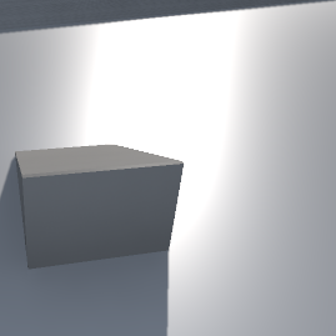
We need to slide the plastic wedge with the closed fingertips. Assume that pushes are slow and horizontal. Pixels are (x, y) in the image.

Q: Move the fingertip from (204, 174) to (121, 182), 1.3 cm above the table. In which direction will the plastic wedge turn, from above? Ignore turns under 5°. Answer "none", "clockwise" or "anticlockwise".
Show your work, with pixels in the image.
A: In the image, it goes mostly left.
The center of mass is at (85, 185).
The push's line passes through the center of mass.
Pushing left, through the center of mass, slides it with almost no turn.
Answer: none
